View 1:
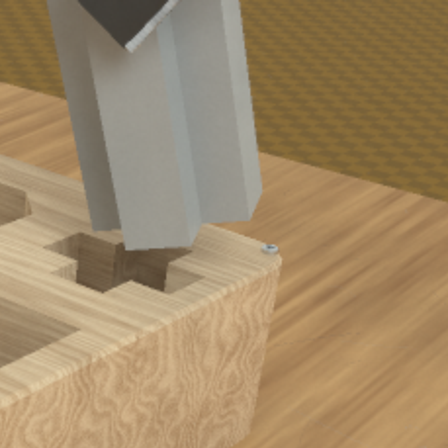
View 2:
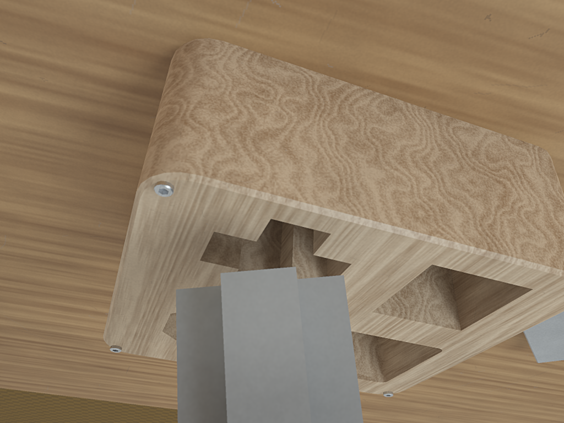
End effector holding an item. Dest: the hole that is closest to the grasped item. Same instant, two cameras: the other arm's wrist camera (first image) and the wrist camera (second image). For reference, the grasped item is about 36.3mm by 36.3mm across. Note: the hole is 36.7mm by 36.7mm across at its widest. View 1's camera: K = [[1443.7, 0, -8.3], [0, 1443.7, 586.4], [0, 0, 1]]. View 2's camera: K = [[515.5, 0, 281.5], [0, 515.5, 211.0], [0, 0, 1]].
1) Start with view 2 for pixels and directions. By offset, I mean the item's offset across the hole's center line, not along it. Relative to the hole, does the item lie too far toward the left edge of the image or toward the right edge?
It lies too far toward the left edge.
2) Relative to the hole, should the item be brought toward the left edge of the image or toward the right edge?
It should be brought toward the right edge.
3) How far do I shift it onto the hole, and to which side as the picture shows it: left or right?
2.8 mm to the right
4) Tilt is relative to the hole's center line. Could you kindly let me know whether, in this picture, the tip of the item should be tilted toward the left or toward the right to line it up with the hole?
The tip should be tilted toward the right.
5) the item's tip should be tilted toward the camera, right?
no
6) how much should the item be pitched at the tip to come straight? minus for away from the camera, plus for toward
-15°
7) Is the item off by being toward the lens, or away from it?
Toward the lens, 10.5 mm.
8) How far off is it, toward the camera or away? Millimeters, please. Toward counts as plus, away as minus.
+10.5 mm
